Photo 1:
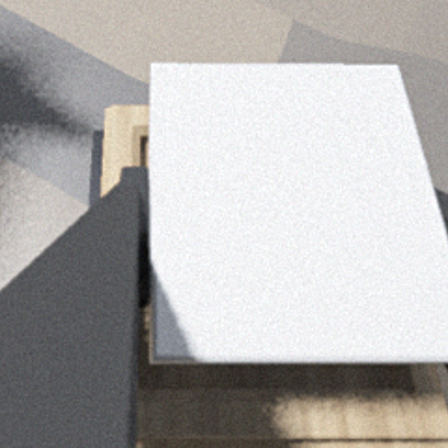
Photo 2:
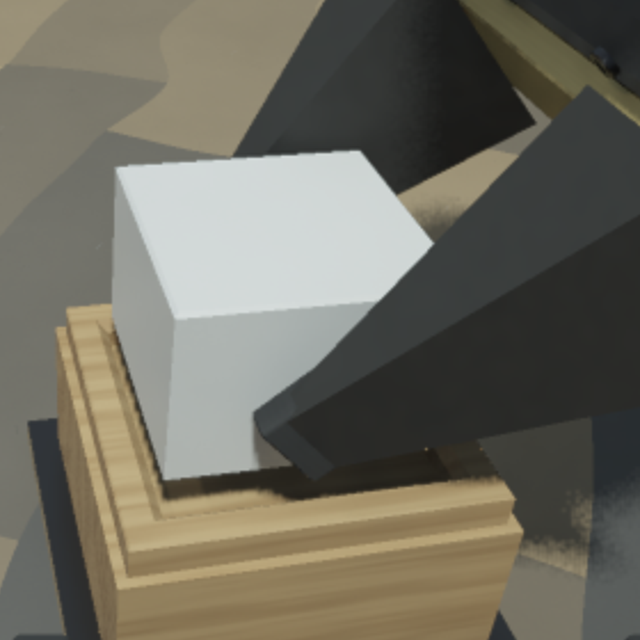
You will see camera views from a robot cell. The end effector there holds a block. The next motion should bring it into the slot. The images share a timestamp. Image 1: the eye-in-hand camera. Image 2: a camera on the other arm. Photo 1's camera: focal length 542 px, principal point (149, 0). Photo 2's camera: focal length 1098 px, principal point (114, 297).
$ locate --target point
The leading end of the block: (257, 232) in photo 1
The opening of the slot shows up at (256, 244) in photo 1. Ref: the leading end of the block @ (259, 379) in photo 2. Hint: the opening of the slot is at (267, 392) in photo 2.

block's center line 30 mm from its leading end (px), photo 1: (288, 196)
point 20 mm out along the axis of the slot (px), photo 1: (273, 223)
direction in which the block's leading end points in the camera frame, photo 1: [-0.01, 0.56, 0.83]
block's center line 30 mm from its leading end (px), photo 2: (277, 241)
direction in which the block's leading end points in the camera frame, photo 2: [-0.02, 0.82, 0.57]
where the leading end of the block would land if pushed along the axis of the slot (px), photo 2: (257, 393)
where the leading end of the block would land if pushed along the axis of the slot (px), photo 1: (255, 235)
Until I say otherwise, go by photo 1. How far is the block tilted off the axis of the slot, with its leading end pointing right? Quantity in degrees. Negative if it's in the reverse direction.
-1
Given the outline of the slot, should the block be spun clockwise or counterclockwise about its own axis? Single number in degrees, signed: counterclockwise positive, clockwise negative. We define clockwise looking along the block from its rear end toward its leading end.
0
